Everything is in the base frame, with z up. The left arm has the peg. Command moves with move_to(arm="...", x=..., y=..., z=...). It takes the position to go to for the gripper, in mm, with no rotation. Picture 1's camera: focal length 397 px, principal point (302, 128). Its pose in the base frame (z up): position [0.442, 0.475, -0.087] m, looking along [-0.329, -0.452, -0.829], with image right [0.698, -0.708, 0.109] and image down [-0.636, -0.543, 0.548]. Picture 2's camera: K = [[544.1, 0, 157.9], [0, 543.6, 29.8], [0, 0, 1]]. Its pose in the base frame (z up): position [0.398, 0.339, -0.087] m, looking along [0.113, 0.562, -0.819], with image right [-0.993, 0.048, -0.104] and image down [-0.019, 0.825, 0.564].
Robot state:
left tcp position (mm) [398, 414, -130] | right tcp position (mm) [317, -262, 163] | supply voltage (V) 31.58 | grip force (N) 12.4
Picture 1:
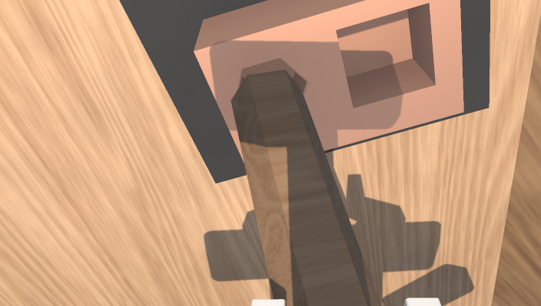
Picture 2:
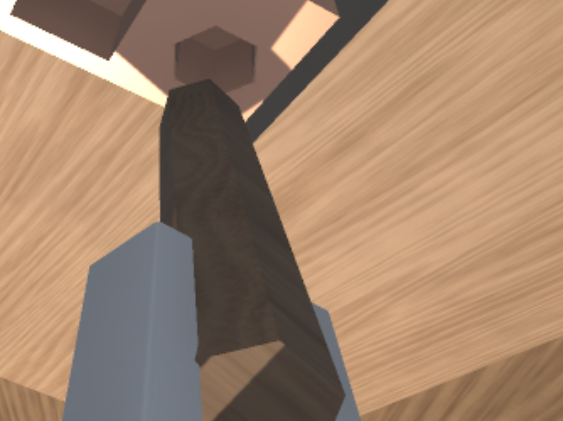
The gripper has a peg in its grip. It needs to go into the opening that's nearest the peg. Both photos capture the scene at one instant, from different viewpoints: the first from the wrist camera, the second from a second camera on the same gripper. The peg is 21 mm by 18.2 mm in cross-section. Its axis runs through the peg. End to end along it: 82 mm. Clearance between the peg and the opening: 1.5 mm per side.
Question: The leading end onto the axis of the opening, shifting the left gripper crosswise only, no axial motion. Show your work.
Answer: Now at [398, 414, -130]
Move by [-4, -6, 0]
x: 398 - 4 = 394
y: 414 - 6 = 408
z: -130 + 0 = -130
=> move_to(arm="left", x=394, y=408, z=-130)
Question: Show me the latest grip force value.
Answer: 12.4 N
